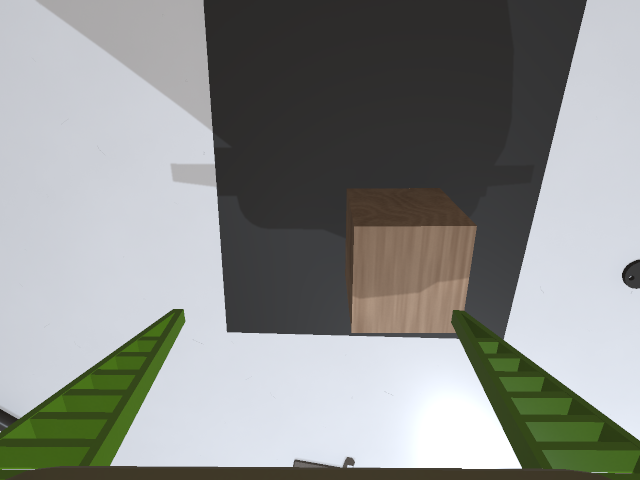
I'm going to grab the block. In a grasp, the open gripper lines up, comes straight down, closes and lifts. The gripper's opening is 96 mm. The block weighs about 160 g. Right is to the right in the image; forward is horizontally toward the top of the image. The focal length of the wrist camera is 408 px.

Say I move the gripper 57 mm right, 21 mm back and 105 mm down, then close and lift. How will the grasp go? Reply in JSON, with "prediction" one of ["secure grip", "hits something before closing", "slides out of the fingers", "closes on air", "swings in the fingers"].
{"prediction": "secure grip"}

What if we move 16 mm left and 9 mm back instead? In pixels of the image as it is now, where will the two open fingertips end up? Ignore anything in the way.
(143, 336) and (404, 337)

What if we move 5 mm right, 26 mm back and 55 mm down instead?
(233, 298) and (423, 299)

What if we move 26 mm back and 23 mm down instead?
(208, 336) and (429, 337)

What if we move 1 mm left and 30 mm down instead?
(204, 276) and (430, 277)

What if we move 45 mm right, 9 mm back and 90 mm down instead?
(314, 241) and (482, 242)

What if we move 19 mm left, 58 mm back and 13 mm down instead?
(168, 410) and (385, 411)

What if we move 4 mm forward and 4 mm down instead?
(186, 299) and (450, 300)
